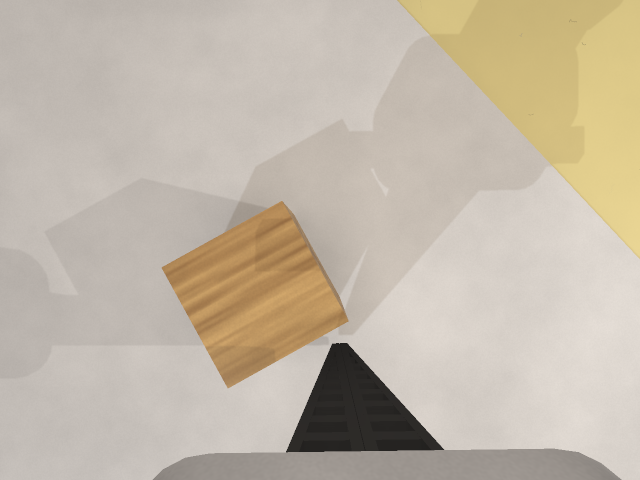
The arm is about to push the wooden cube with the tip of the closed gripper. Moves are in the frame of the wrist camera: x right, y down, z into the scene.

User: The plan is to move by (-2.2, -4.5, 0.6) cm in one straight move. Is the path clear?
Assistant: No.

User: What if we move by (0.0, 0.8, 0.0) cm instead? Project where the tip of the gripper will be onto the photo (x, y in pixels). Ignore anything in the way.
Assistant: (339, 361)
